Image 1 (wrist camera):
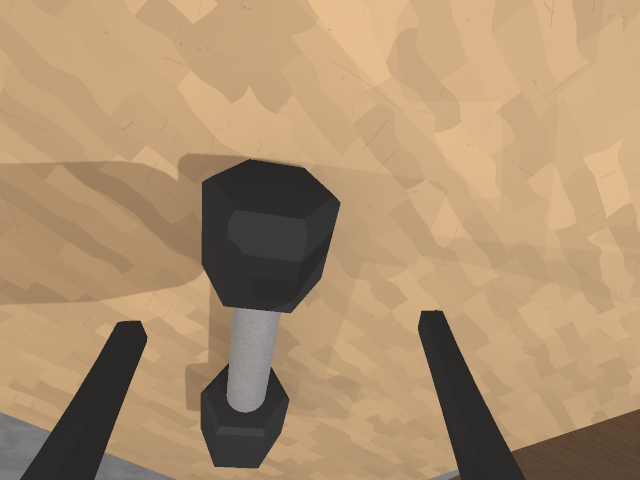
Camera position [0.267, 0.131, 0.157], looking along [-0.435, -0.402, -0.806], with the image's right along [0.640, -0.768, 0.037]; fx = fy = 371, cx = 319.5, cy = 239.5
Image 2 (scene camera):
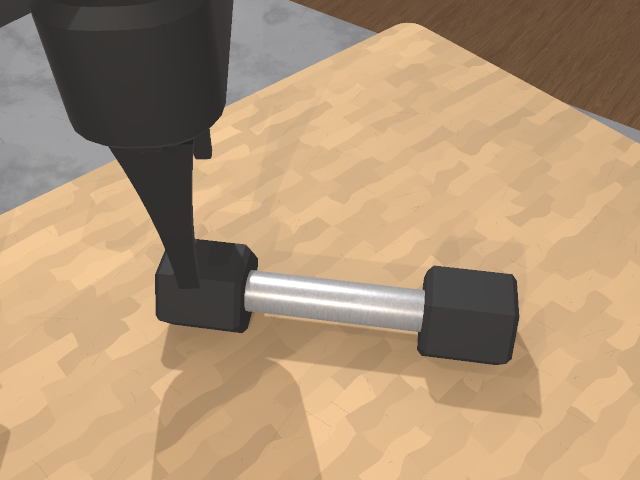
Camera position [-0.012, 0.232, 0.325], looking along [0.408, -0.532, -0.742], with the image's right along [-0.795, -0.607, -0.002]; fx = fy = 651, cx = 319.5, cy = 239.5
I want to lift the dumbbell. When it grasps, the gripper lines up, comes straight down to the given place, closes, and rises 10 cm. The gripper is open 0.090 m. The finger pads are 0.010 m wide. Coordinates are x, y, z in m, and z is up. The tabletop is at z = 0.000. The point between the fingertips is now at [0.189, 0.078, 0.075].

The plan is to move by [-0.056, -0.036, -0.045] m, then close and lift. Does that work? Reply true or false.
false

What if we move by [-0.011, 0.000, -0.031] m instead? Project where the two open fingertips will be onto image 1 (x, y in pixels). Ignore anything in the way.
[159, 282] and [380, 275]

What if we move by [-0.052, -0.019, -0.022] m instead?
[150, 368] and [348, 360]

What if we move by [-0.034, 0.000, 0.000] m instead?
[103, 377] and [350, 368]

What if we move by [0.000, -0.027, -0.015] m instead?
[223, 326] and [454, 318]

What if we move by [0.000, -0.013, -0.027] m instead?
[197, 288] and [423, 281]

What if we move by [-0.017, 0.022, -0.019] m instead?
[83, 289] and [332, 281]
